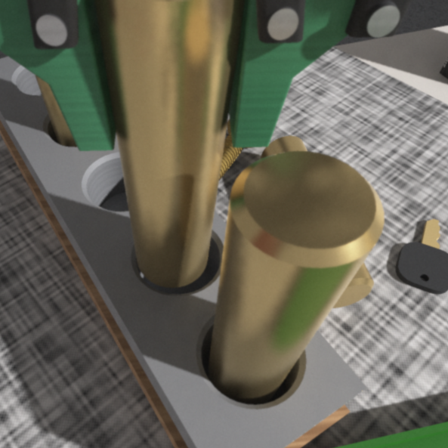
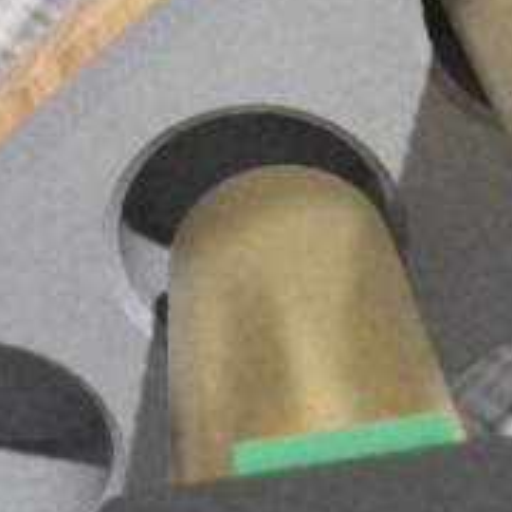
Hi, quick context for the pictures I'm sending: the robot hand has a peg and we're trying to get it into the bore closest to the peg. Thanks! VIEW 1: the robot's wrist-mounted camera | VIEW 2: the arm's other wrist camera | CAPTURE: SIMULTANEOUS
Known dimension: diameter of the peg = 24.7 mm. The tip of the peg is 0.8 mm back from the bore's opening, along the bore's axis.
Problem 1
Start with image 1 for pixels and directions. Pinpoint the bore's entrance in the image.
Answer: (178, 254)

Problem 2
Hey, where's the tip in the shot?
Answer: (172, 258)

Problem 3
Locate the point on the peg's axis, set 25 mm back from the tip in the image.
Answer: (171, 216)

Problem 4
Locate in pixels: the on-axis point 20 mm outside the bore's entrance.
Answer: (176, 219)

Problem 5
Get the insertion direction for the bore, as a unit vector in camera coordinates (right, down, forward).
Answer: [0.02, 0.53, 0.85]

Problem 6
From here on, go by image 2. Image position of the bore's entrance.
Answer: (255, 245)

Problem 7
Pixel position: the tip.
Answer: (279, 261)

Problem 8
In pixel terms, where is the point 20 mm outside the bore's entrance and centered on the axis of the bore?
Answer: (258, 348)

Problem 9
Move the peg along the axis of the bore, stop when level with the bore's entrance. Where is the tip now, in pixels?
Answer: (279, 257)

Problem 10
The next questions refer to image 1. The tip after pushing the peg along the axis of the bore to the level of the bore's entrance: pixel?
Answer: (172, 260)

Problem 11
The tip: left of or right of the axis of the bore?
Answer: left

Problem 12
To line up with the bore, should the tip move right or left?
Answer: right

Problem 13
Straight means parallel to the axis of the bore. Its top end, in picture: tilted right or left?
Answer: right

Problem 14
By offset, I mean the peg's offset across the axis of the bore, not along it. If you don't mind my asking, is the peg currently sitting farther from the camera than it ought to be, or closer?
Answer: closer

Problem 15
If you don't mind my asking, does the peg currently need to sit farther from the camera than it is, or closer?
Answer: farther

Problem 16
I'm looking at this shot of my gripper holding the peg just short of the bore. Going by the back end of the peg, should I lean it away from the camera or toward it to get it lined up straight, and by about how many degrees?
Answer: Away from the camera, 3°

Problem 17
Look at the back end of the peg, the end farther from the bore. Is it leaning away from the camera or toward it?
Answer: Toward it
